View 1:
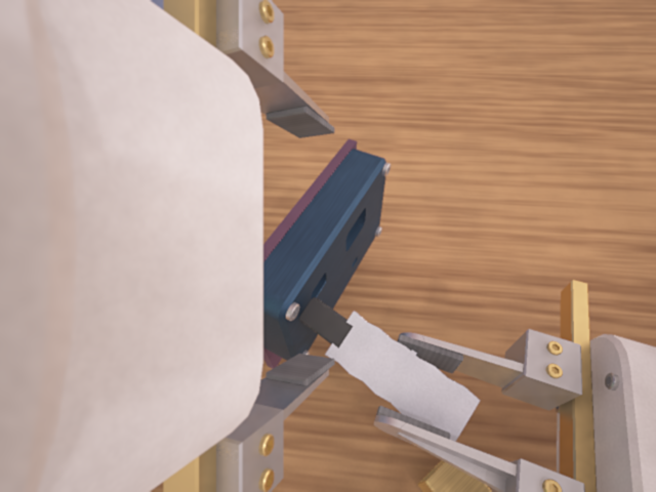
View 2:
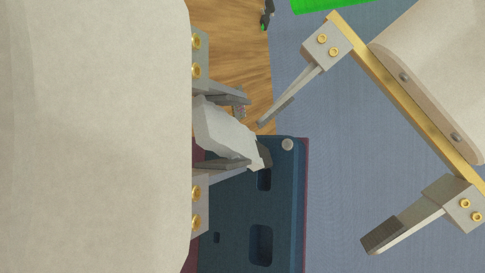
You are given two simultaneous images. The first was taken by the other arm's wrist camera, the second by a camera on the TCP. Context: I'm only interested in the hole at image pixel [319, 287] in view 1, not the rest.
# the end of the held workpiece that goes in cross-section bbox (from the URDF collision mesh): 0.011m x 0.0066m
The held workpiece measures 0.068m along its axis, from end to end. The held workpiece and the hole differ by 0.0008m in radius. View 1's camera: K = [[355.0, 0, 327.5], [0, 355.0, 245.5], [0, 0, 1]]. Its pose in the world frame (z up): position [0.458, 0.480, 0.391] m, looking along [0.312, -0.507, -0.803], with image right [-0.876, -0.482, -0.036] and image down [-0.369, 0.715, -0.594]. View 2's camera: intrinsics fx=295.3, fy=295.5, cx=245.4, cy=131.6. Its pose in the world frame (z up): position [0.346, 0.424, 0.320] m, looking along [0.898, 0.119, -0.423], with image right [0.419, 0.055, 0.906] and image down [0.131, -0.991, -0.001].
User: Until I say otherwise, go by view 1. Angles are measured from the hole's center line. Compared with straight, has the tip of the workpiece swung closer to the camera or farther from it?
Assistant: farther
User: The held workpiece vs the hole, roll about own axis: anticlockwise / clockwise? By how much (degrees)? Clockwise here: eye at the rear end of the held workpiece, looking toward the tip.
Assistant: Anticlockwise, 23°
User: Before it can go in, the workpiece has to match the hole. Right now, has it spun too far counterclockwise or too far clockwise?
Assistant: counterclockwise
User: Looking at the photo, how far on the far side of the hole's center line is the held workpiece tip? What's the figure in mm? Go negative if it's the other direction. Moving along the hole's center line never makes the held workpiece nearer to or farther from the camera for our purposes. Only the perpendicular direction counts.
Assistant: -5.6
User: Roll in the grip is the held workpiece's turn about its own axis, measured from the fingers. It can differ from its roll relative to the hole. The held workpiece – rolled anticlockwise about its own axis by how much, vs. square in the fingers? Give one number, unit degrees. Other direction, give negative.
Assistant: 23
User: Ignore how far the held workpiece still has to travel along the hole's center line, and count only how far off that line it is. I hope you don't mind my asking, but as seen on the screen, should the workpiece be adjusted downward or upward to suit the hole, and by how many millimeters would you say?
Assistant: Upward, 9.9 mm
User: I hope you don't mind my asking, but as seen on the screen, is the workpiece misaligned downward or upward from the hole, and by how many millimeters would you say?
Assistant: Downward, 9.9 mm
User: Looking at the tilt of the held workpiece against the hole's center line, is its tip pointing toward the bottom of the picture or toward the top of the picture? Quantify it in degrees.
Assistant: Up, 9°
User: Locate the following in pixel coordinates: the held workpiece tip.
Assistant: (308, 309)
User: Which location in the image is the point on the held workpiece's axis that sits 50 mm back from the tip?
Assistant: (417, 388)
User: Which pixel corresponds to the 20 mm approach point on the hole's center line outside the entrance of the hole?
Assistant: (362, 307)
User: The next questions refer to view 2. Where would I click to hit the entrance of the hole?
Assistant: (263, 179)
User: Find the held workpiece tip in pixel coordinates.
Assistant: (265, 158)
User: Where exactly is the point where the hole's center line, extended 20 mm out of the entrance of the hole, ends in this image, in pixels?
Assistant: (249, 179)
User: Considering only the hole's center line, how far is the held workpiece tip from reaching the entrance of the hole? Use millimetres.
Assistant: 1.4 mm
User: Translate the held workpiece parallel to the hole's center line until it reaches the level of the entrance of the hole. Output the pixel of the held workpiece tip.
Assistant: (266, 158)
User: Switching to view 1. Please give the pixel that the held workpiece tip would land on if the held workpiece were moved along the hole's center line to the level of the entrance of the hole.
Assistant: (305, 307)
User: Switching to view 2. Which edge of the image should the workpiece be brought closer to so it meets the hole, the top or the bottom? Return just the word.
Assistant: bottom
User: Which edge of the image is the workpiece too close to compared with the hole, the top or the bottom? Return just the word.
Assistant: top
